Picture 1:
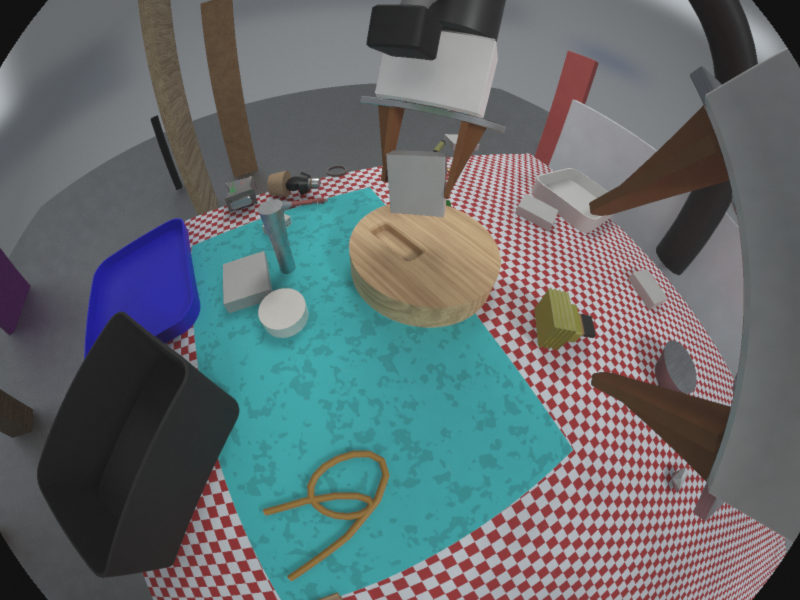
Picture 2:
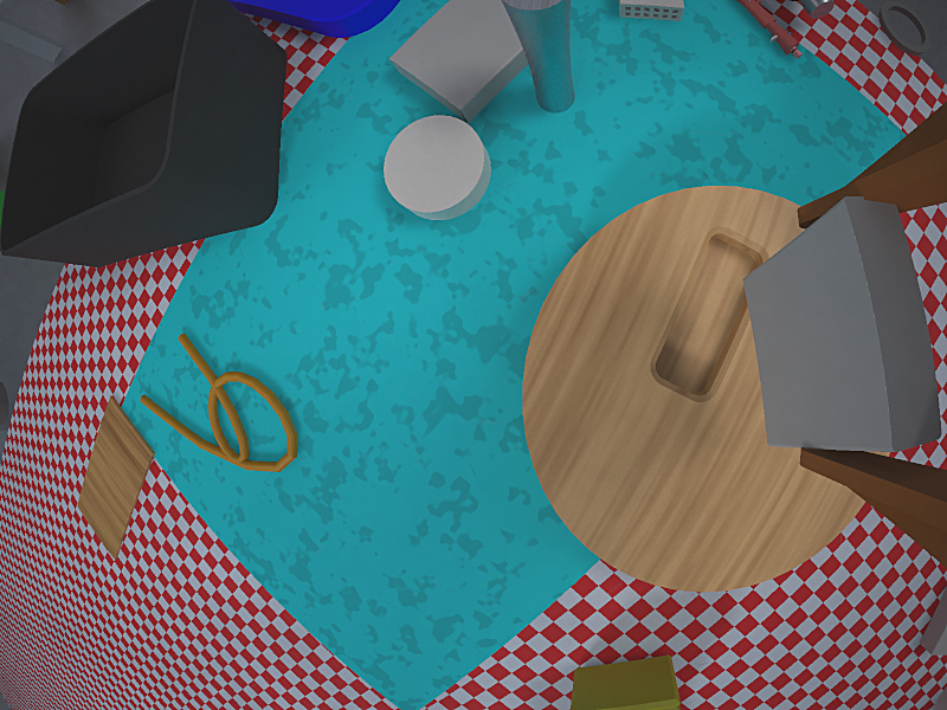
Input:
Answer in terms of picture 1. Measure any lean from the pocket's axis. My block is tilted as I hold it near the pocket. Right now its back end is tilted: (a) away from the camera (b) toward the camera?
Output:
a
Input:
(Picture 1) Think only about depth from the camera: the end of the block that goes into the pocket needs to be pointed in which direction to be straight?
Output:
Away from the camera
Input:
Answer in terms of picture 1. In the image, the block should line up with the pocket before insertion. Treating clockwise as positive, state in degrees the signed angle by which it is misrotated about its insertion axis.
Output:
-33°
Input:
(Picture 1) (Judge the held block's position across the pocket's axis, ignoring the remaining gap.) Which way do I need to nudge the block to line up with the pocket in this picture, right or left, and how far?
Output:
Left, 16.5 mm
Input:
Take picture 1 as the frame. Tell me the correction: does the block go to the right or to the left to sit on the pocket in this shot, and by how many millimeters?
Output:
To the left, 16.5 millimeters
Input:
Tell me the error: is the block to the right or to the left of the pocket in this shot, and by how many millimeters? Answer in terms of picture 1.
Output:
To the right, 16.5 millimeters
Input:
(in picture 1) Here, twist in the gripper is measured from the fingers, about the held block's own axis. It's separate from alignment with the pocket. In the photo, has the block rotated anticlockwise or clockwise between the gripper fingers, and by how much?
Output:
It has rotated 6° anticlockwise between the fingers.
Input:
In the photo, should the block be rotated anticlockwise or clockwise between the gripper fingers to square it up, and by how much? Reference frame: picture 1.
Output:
It should be rotated 6° clockwise between the fingers.
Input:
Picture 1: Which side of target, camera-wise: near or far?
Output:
Far.
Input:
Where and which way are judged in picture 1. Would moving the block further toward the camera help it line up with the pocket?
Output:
Yes
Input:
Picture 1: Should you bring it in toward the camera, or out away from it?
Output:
In toward the camera
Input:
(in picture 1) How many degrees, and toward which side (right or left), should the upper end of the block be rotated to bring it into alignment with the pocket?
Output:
8° to the right
